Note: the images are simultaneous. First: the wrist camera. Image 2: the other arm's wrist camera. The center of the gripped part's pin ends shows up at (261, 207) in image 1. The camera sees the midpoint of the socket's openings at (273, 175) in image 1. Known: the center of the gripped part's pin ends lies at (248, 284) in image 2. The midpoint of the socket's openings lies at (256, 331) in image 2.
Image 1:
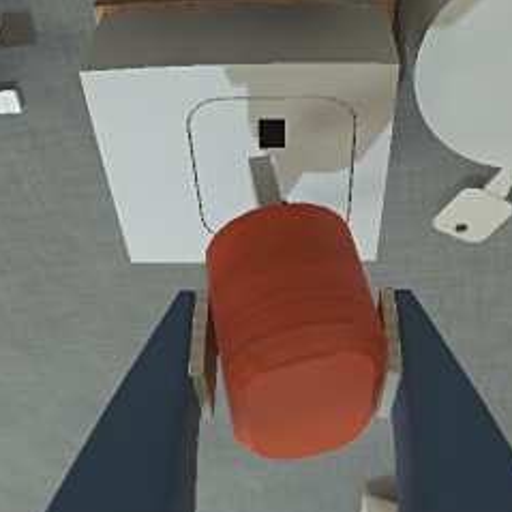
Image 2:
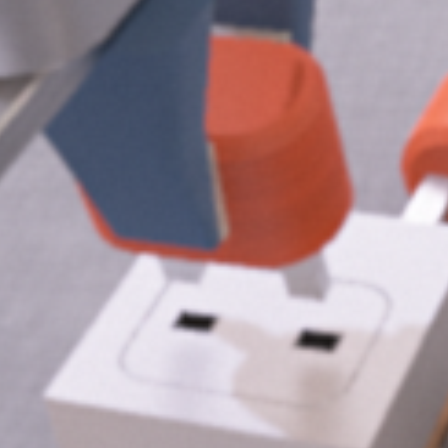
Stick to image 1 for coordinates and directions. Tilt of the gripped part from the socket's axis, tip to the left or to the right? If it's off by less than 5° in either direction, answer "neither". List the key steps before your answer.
Tip at (261, 207)
30 mm back along its center line: (291, 333)
If it were straight, that would be at (257, 335)
The difference has a component of 34.0 px to the right
At about 5.88 px/mm, that's 34.0 / 5.88 = 5.8 mm
Its back end leans asin(5.8 / 30) = 11° that way, so its tip points to the left
So: Left
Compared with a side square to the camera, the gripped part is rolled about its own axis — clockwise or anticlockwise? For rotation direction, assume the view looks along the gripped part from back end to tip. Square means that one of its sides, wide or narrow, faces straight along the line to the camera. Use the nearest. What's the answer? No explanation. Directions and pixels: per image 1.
Clockwise
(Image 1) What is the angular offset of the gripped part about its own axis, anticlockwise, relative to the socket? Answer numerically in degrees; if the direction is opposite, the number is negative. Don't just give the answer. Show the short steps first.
Across its tip, its midline runs from (251, 208) to (271, 205)
Matched to the socket, that would run from (251, 208) to (271, 205)
So it's rolled about 0°
So: 0
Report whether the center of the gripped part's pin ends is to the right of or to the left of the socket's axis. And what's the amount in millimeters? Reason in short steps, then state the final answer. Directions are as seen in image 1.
Tip at (261, 207), socket at (273, 175)
Gap along the axis ≈ 8.0 mm
Pushed straight in, it lands at (262, 179)
Its miss has a component of 10.7 px to the left
Scale that way ≈ 4.9 px/mm
Offset = 10.7 / 4.9 = 2.2 mm
So: 2.2 mm left
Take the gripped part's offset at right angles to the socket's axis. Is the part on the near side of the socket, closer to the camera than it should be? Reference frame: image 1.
No
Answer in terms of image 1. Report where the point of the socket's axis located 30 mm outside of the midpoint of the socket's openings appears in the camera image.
(271, 294)
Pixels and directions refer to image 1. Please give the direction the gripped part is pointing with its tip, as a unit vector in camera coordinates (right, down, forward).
[-0.19, -0.77, 0.60]
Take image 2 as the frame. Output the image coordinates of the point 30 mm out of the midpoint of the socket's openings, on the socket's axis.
(229, 183)
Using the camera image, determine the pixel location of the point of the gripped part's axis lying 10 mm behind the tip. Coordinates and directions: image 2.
(234, 243)
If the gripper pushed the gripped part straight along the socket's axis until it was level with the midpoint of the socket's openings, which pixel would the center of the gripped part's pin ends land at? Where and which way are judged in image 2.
(255, 321)
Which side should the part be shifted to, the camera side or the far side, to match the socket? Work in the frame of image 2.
The camera side, 2.5 mm.
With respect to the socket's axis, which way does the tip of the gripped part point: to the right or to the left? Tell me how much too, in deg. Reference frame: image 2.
6° right
